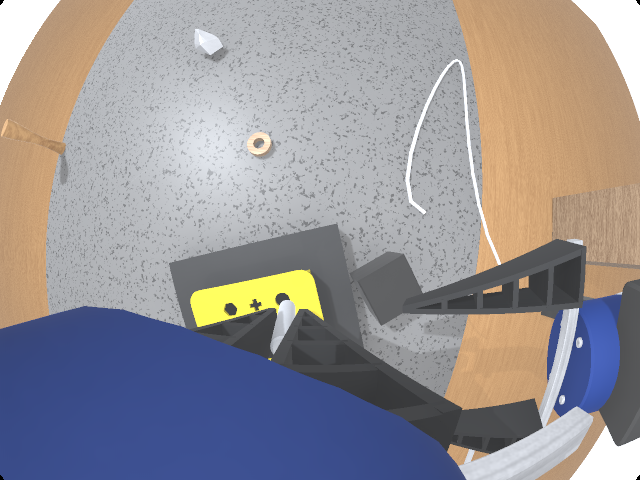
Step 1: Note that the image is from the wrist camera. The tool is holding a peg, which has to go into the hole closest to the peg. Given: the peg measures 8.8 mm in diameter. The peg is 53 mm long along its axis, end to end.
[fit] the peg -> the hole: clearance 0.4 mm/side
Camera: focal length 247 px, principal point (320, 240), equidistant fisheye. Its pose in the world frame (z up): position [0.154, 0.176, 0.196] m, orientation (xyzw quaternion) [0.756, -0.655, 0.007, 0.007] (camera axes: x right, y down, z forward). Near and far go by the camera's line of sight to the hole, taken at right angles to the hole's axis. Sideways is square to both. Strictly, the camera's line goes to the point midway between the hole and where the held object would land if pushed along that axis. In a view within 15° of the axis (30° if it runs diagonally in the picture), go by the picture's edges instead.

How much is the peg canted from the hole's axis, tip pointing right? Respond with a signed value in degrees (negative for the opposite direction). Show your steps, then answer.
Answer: Tip at (287, 307)
30 mm back along its center line: (285, 325)
If it were straight, that would be at (279, 325)
The difference has a component of 4.9 px right
At about 2.34 px/mm, that's 4.9 / 2.34 = 2.1 mm
Its tail end leans asin(2.1 / 30) = 4° that way, so its tip points left
So: -4
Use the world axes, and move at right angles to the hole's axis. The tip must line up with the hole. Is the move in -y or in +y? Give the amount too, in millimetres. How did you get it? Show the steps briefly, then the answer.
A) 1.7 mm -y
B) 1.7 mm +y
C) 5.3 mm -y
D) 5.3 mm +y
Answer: Move right ≈ -4.4 mm, along [-0.30, -0.95, 0.00]
Move away from the camera ≈ 3.8 mm, along [-0.95, 0.30, 0.00]
y: -4.4 × -0.95 + 3.8 × 0.3 = 5.3 mm
So: D
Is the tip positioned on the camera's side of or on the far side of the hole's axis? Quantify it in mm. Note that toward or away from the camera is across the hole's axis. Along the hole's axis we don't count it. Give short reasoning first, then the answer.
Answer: Tip at (287, 307), hole at (282, 300)
Gap along the axis ≈ 22.2 mm
Pushed straight in, it lands at (291, 297)
Its miss has a component of 5.7 px towards the camera
Scale that way ≈ 1.5 px/mm
Offset = 5.7 / 1.5 = 3.8 mm
So: 3.8 mm to the camera's side
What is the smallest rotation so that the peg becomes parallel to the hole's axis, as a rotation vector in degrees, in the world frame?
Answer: [-4, 0, 0]
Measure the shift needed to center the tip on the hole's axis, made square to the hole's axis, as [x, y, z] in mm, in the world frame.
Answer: [-2.3, 5.4, 0.0]
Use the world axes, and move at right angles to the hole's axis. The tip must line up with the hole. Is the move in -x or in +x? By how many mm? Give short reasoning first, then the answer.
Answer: Move right ≈ -4.4 mm, along [-0.30, -0.95, 0.00]
Move away from the camera ≈ 3.8 mm, along [-0.95, 0.30, 0.00]
x: -4.4 × -0.3 + 3.8 × -0.95 = -2.3 mm
So: 2.3 mm -x
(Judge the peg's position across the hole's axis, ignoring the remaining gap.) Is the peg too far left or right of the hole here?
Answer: right
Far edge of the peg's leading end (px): (284, 312)
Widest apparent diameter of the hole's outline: 15 px
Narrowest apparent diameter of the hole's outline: 14 px
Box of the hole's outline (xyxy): [275, 292, 289, 307]
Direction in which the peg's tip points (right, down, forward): [-0.10, -0.01, 1.00]
